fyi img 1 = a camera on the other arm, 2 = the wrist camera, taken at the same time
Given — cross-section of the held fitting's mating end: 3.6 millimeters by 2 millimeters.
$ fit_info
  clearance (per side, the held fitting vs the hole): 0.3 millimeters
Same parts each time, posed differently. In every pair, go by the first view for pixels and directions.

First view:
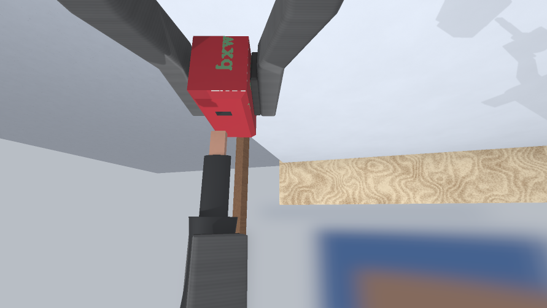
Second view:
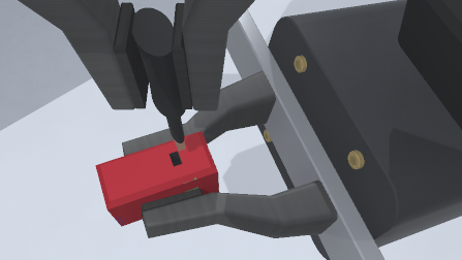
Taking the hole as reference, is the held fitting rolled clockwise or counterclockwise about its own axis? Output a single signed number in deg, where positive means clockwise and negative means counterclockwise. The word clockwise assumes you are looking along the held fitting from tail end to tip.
-2
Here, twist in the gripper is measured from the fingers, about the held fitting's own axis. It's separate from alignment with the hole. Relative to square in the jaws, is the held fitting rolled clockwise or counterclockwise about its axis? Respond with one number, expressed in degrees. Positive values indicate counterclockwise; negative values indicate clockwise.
24
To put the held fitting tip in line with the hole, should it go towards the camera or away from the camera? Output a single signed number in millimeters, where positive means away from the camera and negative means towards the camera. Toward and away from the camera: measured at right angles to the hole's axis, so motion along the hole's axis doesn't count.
2
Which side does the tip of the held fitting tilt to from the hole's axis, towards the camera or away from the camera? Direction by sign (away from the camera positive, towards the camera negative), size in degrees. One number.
0
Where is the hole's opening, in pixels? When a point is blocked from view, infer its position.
(223, 113)
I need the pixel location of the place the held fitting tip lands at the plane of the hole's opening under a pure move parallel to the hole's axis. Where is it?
(220, 110)

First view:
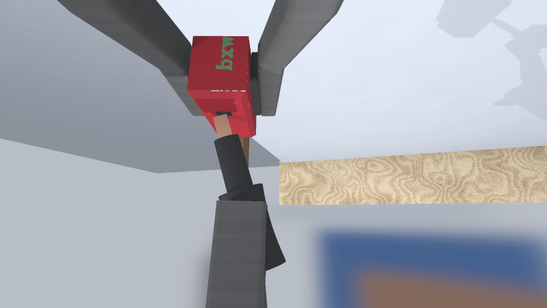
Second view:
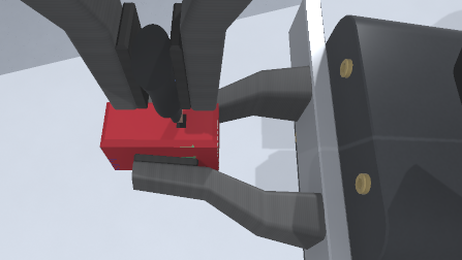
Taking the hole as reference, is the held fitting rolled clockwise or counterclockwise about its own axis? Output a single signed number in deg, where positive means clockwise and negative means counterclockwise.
0
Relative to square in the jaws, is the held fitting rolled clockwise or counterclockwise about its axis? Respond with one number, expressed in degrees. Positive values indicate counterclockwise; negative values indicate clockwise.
0
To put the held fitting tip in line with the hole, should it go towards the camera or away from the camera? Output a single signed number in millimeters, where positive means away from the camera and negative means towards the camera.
-1
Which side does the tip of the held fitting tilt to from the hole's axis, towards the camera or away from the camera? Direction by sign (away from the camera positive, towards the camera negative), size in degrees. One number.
5
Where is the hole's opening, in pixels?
(223, 113)
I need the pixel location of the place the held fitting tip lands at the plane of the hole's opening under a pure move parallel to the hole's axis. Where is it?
(220, 114)
